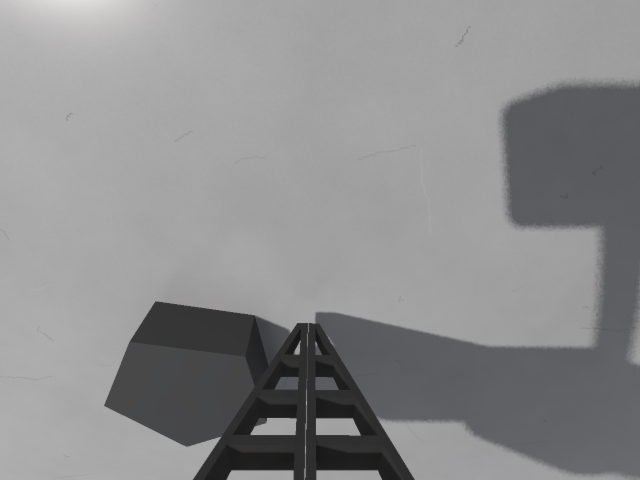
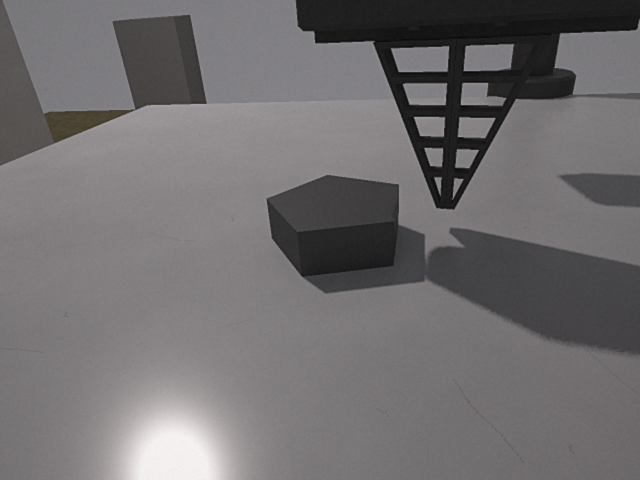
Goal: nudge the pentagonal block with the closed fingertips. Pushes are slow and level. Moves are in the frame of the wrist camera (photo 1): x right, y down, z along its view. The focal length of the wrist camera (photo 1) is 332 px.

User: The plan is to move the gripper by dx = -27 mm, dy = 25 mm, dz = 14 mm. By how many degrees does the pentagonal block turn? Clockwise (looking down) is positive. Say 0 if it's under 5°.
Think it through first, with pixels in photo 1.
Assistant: The push goes from [308, 328] to [250, 376].
In photo 1, it goes mostly left.
The center of mass is at [196, 375].
The push's line passes below the center of mass.
Pushing left, below the center of mass, turns it clockwise.
Answer: 14
